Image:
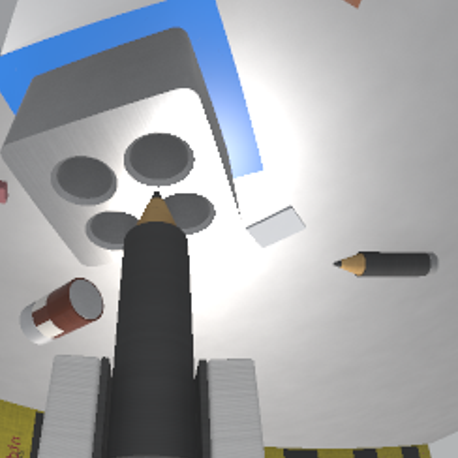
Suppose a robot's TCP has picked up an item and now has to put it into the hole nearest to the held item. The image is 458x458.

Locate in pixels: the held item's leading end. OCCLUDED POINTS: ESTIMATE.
(156, 192)

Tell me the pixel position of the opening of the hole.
(159, 161)

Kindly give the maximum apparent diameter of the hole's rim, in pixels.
60

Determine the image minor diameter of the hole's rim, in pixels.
46

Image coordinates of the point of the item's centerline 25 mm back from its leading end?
(155, 252)

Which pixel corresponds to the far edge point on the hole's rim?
(159, 183)

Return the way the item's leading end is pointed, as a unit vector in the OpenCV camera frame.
[0.03, -0.60, 0.80]

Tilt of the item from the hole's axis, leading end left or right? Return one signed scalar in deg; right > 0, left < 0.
1

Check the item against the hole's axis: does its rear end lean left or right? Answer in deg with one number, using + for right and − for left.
-1

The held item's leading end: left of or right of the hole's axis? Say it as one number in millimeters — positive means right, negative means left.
-0.9

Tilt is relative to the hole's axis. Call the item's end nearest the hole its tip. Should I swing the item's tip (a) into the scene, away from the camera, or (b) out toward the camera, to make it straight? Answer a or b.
b

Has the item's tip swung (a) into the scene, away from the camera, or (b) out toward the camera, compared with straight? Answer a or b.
a
